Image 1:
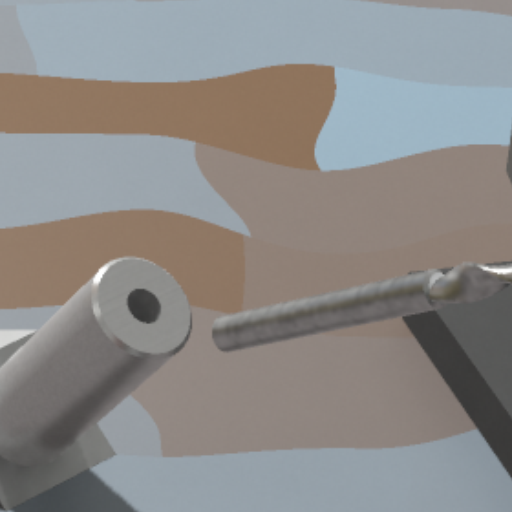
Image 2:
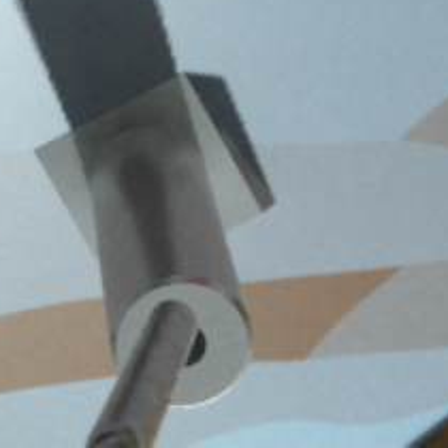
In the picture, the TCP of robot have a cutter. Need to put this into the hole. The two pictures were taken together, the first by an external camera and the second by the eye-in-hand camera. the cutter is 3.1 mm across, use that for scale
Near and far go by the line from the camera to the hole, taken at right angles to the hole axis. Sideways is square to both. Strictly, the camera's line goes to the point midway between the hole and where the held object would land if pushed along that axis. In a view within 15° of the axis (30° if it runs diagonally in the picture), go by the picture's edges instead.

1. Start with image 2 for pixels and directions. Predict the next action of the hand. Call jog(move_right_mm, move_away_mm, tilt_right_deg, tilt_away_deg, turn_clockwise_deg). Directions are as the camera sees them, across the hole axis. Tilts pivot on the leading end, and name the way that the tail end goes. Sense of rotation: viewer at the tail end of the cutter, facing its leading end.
jog(0.3, 7.1, 10, 17, 0)
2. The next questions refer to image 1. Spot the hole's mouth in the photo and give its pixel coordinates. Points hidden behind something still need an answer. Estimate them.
[144, 305]
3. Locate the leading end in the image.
[222, 334]
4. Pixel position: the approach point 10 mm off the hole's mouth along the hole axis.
[200, 253]
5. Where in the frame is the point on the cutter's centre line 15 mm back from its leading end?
[356, 306]
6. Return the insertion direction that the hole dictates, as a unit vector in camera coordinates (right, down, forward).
[-0.40, 0.38, 0.84]
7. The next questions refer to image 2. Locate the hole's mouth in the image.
[182, 345]
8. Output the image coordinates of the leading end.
[173, 323]
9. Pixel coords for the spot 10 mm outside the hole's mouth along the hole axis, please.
[200, 433]
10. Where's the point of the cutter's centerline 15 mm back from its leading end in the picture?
[139, 400]
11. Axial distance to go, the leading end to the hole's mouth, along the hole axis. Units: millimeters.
9 mm
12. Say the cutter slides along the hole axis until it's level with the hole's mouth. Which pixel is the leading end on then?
[159, 252]
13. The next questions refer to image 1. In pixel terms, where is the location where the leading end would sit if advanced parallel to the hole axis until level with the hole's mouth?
[171, 379]
